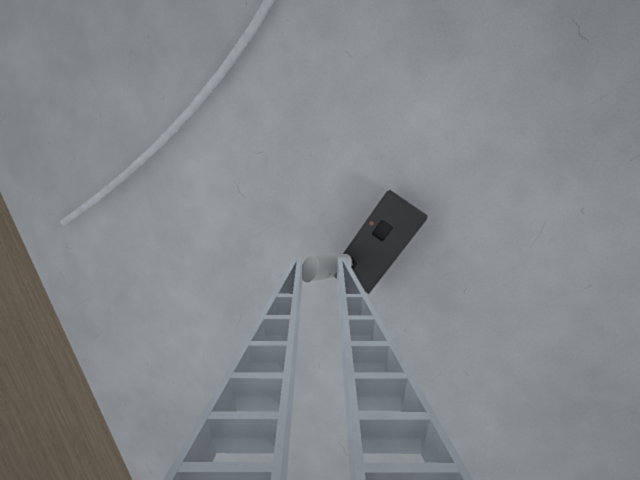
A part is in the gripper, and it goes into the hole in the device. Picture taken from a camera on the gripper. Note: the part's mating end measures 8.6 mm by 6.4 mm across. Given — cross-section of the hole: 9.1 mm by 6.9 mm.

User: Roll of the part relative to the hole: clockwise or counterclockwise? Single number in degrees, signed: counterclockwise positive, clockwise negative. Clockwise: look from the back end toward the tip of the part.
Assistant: -4.1

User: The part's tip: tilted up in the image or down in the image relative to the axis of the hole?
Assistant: Down

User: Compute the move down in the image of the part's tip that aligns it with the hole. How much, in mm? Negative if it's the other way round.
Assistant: -18.2

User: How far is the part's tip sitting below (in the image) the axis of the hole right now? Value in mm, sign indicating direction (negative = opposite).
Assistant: 18.2

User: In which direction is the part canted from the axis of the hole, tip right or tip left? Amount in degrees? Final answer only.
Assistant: 29.6° right

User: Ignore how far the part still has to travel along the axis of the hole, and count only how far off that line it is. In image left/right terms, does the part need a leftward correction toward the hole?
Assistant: No

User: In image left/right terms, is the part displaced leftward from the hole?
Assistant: Yes

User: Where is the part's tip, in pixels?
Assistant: [350, 265]

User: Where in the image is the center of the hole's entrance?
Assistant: [382, 230]

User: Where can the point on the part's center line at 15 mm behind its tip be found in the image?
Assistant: [329, 267]

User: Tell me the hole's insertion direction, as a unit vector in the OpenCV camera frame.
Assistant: [0.31, -0.19, 0.93]

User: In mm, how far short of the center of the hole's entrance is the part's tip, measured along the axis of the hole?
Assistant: Hard to tell from nearly end-on: roughly 0 to 10 mm. A look from the side would settle it.

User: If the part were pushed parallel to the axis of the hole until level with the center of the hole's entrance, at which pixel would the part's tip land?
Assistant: [351, 263]

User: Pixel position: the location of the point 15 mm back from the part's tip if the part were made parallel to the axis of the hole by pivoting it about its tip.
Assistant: [343, 273]
